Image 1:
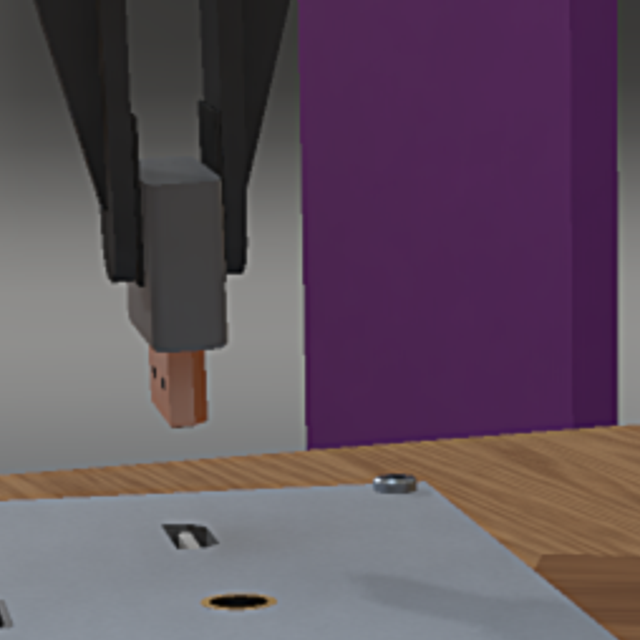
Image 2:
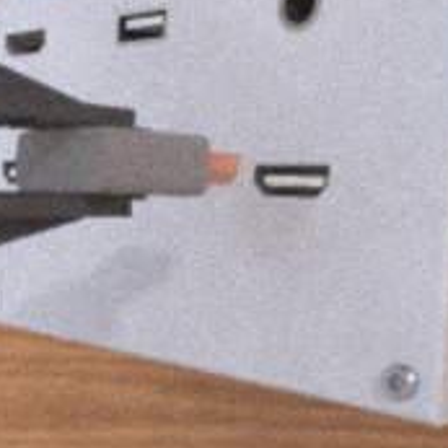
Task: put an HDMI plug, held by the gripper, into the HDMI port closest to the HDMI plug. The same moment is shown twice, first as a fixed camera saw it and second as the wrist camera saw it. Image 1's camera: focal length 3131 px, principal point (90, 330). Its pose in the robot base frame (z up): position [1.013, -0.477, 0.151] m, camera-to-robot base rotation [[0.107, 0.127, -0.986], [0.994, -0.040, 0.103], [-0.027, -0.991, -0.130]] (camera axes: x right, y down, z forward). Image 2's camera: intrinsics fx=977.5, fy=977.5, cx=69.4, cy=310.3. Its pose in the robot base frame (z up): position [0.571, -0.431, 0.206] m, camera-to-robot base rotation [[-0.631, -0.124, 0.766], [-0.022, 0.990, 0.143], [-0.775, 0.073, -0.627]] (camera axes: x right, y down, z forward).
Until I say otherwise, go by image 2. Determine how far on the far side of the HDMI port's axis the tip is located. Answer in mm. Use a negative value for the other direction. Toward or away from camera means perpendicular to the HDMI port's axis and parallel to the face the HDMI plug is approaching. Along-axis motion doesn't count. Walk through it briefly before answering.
Image 2: tip at (207, 170), HDMI port at (290, 180)
Image 1: tip at (180, 414), HDMI port at (190, 535)
Let g be the gap along the axis, d the offset away from image 2's camera, and s the offset downward in image 2
s ≈ -1.4 mm
In image 2 it looks 12.2 mm out along the axis: 0.62 g + 0.79 d + 0.01 s = 12.2
In image 1 it looks 13.5 mm out along the axis: 0.98 g - 0.19 d + 0.03 s = 13.5
Solving: g = 14.6 mm, d = 4.0 mm
=> +4.0
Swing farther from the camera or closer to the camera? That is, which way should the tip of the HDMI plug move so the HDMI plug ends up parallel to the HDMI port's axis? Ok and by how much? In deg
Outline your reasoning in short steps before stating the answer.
If it were straight, the HDMI plug would be seen about 43° from end-on
It's seen about 46° from end-on
Its rear end leans 46 - 43 = 3° farther from the camera, so its tip points closer to the camera
=> Farther, 3°
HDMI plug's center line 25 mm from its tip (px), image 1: (170, 191)
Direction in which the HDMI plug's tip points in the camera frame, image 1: [0.05, 0.98, 0.19]
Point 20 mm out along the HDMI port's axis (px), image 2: (201, 179)
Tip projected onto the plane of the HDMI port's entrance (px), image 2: (270, 171)
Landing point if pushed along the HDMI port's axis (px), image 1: (183, 543)
